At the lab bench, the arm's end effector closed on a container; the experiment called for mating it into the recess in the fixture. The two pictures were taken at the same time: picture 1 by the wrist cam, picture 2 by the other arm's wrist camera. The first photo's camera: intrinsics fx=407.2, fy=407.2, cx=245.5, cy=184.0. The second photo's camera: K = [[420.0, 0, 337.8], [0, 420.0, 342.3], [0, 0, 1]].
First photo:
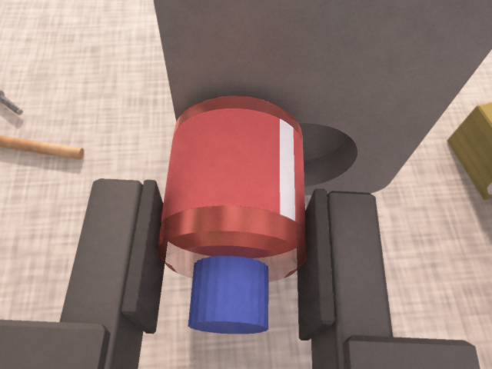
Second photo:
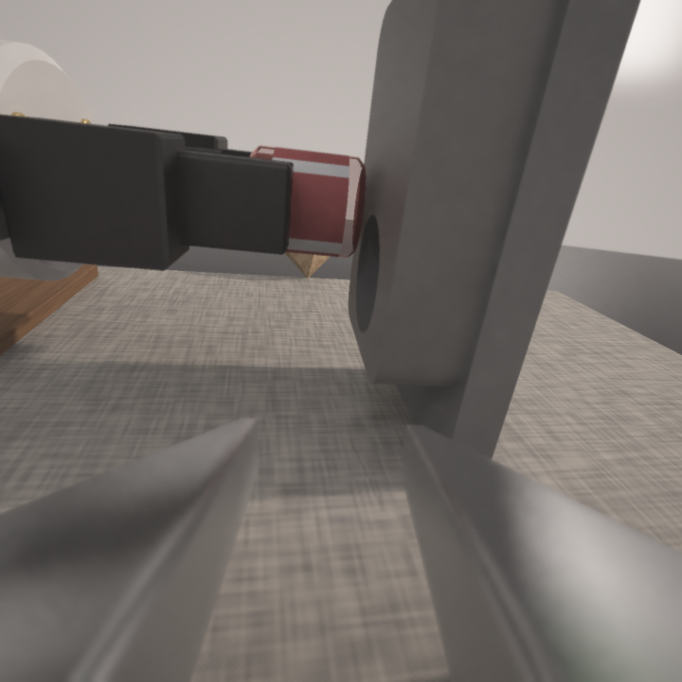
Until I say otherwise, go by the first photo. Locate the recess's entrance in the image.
[293, 160]
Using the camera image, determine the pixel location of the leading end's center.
[238, 131]
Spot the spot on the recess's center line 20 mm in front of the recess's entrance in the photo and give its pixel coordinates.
[298, 225]
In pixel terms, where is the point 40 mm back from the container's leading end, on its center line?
[229, 296]
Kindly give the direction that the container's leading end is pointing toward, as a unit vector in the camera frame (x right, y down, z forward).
[0.04, -0.88, 0.47]
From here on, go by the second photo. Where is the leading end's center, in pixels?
[358, 209]
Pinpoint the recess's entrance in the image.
[366, 275]
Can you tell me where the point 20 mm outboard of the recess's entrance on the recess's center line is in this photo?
[300, 270]
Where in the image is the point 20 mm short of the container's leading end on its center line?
[296, 203]
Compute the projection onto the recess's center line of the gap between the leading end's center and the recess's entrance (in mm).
2.3 mm
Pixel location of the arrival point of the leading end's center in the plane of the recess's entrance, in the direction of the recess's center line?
[365, 210]
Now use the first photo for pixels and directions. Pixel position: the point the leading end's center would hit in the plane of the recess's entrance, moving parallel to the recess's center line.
[238, 124]
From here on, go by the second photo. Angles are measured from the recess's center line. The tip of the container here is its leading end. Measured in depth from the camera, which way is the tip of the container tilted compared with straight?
Toward the camera
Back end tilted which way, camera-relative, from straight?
Away from the camera.
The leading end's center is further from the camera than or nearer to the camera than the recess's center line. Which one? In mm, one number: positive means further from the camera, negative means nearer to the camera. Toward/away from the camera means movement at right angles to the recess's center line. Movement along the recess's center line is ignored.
12.7
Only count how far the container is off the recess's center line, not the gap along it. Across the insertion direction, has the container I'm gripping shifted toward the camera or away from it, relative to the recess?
It has shifted away from the camera.
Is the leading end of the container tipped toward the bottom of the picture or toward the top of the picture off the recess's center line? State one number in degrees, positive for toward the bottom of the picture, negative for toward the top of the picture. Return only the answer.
0.8
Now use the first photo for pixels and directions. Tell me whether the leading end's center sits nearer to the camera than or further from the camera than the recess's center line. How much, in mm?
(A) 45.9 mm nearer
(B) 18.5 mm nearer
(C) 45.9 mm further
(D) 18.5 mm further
B
